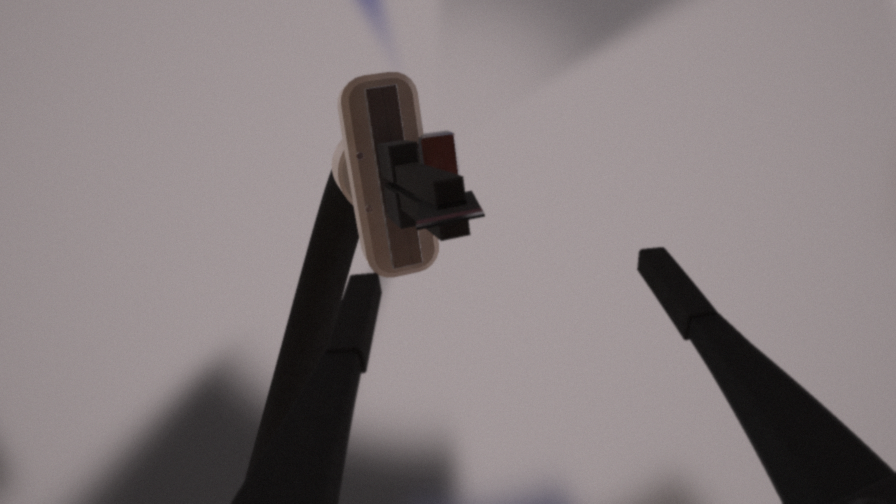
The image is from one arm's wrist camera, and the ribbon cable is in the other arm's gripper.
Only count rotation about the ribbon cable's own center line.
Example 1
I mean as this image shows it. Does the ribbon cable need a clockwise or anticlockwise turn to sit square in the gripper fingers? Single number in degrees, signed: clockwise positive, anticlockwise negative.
4

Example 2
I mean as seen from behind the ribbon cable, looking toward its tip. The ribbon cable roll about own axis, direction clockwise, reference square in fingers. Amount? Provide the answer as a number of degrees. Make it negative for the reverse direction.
4

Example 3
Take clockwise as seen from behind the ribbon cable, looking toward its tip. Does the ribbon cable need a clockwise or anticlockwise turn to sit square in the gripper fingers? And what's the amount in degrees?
4° anticlockwise
